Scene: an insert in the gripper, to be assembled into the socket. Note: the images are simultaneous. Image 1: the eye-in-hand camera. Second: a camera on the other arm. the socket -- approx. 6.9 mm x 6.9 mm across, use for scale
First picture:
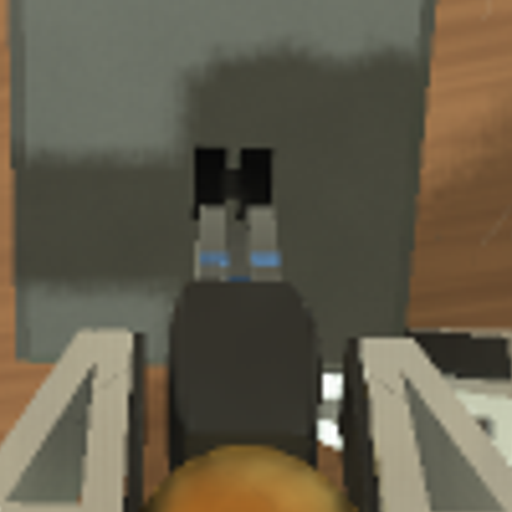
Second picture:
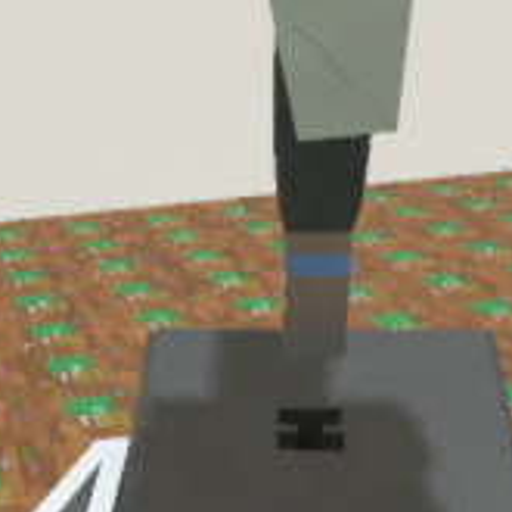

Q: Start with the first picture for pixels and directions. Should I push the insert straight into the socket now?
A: Yes. It's lined up and straight, so push it straight in.
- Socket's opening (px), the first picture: (232, 184)
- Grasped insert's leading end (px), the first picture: (235, 239)
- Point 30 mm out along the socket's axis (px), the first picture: (240, 340)
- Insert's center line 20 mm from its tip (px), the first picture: (240, 351)
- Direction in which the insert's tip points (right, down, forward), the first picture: [0.02, -0.48, 0.88]
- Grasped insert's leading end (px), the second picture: (313, 339)
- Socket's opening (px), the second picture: (310, 428)
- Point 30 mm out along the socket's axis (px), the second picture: (319, 171)
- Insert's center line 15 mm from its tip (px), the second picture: (317, 204)
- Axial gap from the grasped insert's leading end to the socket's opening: 12 mm
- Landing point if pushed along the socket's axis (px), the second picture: (310, 428)
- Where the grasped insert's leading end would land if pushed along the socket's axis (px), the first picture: (232, 184)
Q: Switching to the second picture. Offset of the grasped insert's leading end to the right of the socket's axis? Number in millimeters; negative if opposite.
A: 0
